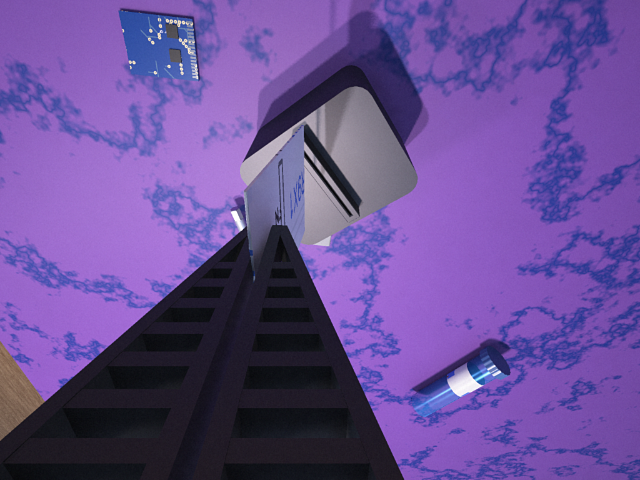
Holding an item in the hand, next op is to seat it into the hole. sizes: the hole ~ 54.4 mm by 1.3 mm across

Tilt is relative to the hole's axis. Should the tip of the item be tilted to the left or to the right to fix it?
The tip should be tilted to the left.
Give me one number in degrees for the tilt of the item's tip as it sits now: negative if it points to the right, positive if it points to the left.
-6°
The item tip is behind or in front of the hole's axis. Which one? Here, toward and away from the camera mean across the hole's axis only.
in front
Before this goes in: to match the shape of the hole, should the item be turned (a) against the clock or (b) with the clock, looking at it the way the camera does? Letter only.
a
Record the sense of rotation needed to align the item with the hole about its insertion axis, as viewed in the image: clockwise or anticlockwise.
anticlockwise
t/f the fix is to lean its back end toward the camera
false
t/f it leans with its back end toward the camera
true
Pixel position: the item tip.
(303,181)
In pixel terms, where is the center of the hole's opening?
(326,183)
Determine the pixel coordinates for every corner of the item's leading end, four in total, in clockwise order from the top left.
(301,128), (303,128), (304,228), (303,228)
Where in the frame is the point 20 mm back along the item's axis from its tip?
(296,196)
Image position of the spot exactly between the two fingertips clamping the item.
(268,238)
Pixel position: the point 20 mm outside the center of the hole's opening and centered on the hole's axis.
(326,200)
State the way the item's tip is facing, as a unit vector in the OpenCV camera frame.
[0.12, -0.47, 0.87]
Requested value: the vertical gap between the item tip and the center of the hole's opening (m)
0.032
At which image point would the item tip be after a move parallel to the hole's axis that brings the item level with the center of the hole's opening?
(307,155)
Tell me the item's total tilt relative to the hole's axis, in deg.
10
